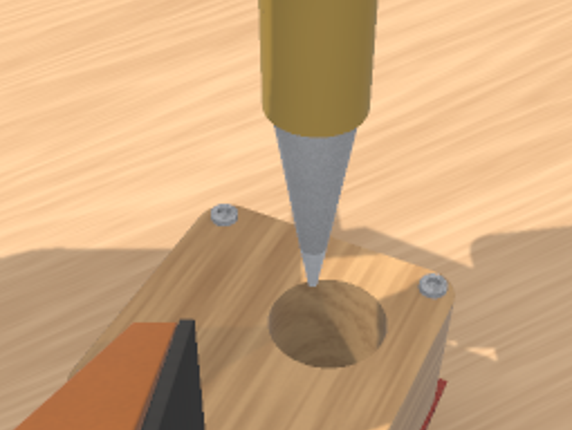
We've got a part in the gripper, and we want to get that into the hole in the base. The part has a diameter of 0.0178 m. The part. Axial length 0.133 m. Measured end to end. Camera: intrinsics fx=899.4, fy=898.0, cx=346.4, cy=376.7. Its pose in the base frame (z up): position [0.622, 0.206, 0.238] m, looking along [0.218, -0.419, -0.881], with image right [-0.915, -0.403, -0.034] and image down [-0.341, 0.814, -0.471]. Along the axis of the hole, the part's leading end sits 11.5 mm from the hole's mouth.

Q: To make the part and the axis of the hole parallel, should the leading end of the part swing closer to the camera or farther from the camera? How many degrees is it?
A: Closer, 0.2°
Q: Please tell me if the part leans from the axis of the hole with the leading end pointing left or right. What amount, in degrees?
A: Right, 0.2°
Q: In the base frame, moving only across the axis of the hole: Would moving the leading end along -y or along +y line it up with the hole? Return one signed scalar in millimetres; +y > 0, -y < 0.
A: -1.5
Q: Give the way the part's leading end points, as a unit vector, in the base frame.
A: [0.00, 0.20, -0.98]
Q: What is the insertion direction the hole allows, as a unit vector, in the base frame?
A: [0.00, 0.20, -0.98]
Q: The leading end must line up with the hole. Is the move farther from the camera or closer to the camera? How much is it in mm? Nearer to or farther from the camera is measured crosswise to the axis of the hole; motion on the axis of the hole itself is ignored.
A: Farther, 0.2 mm
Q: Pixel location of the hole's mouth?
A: [327, 322]
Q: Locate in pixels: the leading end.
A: [312, 283]
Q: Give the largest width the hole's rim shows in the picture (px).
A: 119 px
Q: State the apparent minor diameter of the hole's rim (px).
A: 88 px
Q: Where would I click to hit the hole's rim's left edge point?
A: [268, 319]
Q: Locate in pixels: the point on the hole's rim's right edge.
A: [387, 324]
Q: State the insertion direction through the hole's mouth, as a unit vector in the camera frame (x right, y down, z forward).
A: [-0.05, 0.62, 0.78]
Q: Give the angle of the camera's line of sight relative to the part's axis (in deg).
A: 44.4°
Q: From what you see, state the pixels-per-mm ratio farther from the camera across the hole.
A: 3.5
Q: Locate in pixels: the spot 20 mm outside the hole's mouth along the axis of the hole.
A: [330, 253]
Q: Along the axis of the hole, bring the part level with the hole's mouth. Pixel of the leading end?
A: [311, 322]
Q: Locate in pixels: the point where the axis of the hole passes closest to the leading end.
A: [329, 283]
